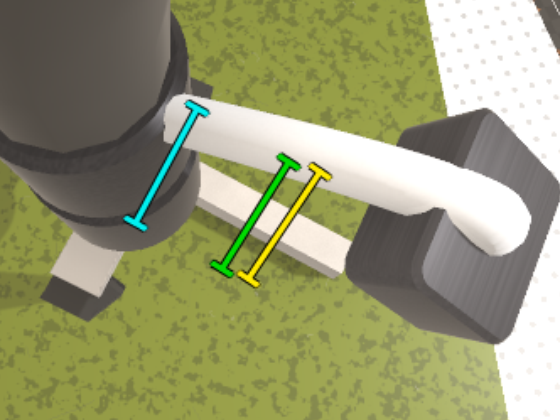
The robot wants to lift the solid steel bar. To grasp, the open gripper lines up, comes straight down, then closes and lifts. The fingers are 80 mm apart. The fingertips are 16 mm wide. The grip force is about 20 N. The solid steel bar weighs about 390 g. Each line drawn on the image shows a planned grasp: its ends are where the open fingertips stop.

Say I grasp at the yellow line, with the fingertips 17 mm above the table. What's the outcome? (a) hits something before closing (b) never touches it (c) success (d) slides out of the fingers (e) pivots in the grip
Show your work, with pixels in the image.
Open fingertips: (248, 278) and (320, 171)
Way in: clear.
The fingers overlap it by 3 mm from their tips.
Width at the pads: 20 mm
Once gripped, the pads press on it head-on.
Weight: about 390 g
Center of mass: (255, 214), 19 mm horizontally from the middle of where it's gripped
The pads can hold that.
Answer: c
